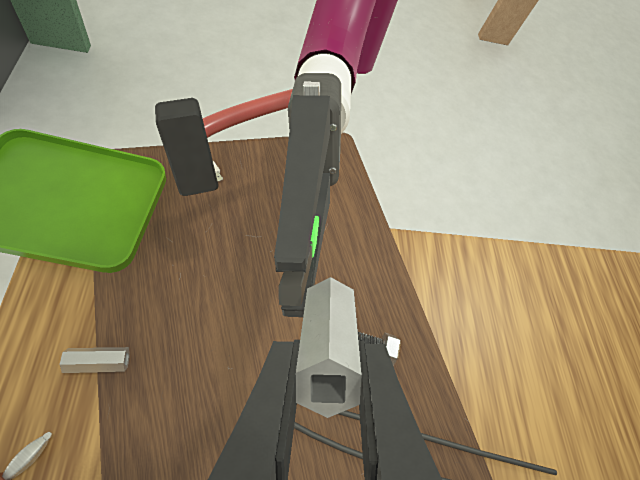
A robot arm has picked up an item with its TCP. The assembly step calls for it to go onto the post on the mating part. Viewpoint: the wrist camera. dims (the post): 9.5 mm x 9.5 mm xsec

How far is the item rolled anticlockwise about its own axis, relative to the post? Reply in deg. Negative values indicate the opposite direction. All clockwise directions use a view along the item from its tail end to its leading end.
0
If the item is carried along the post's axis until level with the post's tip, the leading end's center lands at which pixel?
(330, 294)
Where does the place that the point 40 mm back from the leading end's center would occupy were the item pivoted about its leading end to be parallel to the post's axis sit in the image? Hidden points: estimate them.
(323, 367)
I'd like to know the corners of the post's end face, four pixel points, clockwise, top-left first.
(278, 284), (301, 285), (301, 306), (278, 305)
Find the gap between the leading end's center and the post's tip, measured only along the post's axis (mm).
5 mm
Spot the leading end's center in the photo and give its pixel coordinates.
(330, 300)
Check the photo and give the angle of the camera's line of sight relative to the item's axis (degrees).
30 deg
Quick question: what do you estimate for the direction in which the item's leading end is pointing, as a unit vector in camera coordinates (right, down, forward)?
[0.02, -0.35, 0.94]
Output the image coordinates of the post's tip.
(290, 295)
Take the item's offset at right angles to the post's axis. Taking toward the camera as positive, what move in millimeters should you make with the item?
-4 mm
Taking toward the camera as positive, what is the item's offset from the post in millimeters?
4 mm
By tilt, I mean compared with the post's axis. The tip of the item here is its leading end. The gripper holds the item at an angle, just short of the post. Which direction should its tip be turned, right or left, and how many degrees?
Right, 2 degrees
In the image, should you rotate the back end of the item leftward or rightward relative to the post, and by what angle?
Leftward, 2°
